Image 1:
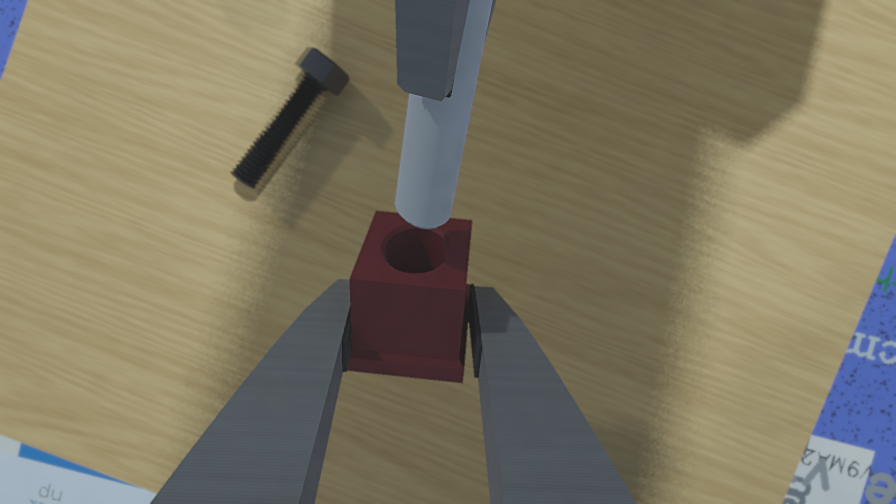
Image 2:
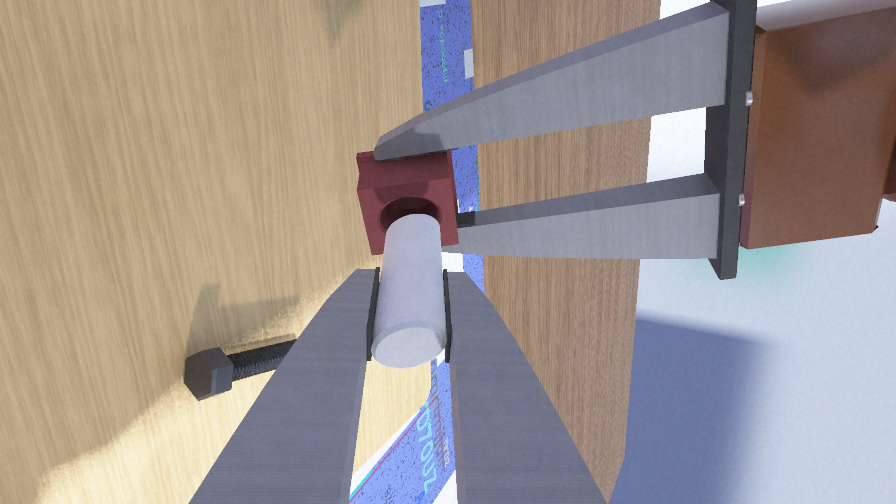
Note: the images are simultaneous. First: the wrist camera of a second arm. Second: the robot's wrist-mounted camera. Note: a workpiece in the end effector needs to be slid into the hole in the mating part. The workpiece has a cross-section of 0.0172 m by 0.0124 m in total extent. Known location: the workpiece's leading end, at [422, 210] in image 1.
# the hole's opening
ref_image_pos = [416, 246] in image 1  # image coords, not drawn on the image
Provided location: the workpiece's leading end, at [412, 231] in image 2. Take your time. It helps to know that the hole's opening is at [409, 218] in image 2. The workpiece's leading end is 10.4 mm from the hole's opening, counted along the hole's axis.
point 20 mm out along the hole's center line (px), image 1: [419, 168]
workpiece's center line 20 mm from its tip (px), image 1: [436, 126]
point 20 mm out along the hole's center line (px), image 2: [410, 252]
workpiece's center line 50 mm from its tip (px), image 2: [409, 325]
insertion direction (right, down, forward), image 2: [-0.06, -0.55, 0.83]
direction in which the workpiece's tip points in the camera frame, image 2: [-0.04, -0.47, 0.88]
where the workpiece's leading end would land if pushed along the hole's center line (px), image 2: [412, 214]
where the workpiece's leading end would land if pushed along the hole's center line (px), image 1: [420, 249]
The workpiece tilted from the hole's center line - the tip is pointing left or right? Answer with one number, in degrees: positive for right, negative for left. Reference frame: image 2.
1.4
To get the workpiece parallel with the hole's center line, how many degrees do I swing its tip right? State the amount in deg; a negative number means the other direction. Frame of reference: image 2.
-1.4
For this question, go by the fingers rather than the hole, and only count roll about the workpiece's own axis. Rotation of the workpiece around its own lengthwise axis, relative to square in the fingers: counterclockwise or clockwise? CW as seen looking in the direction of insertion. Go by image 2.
counterclockwise
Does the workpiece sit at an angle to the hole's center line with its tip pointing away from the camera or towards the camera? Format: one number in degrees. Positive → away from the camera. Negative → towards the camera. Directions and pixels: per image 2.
5.7
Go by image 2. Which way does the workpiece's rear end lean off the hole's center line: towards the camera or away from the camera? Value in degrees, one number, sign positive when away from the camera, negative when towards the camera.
-5.7
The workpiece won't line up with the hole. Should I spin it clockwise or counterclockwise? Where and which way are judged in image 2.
Spin it 12.1° clockwise.
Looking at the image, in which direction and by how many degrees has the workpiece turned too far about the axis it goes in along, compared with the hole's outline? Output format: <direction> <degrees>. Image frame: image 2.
counterclockwise 12.1
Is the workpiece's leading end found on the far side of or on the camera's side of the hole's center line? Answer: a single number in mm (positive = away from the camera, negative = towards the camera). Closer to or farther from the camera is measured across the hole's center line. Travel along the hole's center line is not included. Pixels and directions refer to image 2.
-1.2
